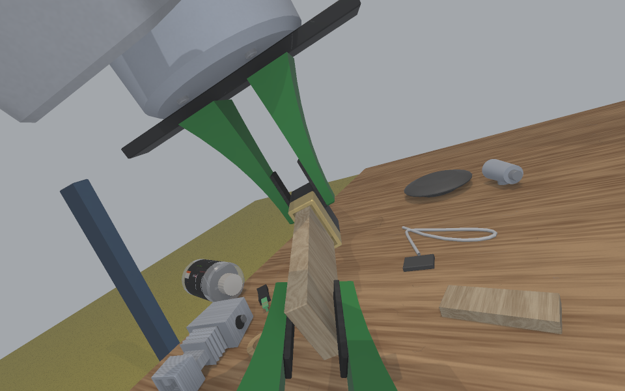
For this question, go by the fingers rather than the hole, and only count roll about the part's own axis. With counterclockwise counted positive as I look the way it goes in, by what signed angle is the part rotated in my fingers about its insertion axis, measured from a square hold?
29.5°
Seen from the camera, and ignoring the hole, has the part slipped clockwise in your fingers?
No
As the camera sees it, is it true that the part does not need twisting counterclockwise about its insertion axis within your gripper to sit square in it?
Yes
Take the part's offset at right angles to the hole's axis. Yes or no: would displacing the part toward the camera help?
No
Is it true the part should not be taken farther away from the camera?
No
